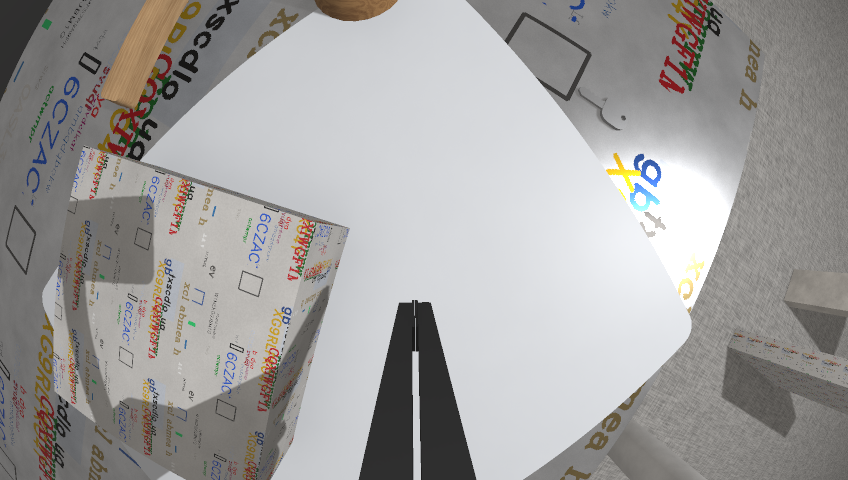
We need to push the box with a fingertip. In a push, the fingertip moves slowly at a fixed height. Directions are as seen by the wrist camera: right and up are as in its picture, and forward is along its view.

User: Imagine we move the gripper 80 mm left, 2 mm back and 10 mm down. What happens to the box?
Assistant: It slides along with almost no turn.

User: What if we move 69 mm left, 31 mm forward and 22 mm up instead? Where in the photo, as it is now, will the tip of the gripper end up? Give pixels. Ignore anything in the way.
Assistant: (285, 256)

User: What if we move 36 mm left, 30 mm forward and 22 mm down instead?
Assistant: (346, 341)

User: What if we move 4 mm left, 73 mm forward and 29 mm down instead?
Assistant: (411, 336)

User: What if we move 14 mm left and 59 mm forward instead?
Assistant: (393, 293)

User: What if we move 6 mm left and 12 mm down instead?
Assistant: (401, 340)

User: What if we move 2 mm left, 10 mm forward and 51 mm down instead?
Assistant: (411, 411)

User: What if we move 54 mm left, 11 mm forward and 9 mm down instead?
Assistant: (300, 324)
